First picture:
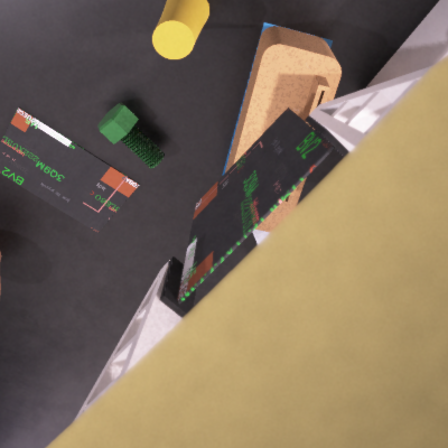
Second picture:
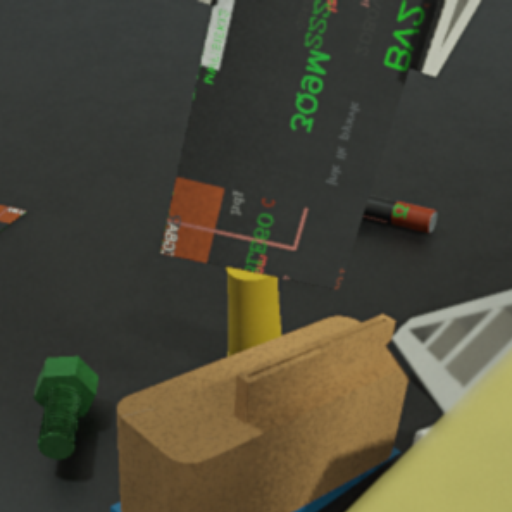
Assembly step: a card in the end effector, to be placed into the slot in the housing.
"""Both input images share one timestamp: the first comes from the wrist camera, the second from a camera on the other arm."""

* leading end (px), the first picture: (242, 156)
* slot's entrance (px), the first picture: (304, 148)
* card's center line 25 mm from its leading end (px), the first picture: (244, 170)
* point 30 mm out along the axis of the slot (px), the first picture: (311, 184)
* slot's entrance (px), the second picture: (321, 346)
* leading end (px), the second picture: (252, 272)
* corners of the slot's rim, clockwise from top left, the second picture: (249, 373), (381, 319), (384, 321), (252, 376)
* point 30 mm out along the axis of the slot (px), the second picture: (335, 246)
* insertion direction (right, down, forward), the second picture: [-0.09, 0.77, 0.63]
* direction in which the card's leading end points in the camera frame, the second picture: [-0.27, 0.85, 0.44]
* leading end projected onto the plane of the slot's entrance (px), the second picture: (249, 311)
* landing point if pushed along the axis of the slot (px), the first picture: (242, 143)
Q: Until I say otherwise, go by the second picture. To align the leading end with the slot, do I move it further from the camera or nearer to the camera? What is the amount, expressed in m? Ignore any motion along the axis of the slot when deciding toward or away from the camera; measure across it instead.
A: 0.015 m nearer
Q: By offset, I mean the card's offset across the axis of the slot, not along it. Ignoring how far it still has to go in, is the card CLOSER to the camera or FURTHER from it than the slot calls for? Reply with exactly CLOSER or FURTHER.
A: FURTHER
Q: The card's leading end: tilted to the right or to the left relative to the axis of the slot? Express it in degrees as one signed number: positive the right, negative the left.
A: -10
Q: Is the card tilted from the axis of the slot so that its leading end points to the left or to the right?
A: left
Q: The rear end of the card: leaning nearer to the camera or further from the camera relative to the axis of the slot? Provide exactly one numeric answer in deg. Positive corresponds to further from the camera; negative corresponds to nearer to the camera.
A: +12
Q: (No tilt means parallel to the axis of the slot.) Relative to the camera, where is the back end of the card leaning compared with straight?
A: Away from the camera
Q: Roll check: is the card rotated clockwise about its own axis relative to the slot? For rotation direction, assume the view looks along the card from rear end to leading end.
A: yes
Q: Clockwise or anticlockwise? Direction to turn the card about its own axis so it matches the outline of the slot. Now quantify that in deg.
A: 29° anticlockwise
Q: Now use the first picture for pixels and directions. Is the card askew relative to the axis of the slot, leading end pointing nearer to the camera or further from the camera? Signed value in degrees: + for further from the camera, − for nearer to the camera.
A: +15
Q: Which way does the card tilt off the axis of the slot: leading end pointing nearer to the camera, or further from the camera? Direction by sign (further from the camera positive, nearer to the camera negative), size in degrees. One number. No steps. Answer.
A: +15
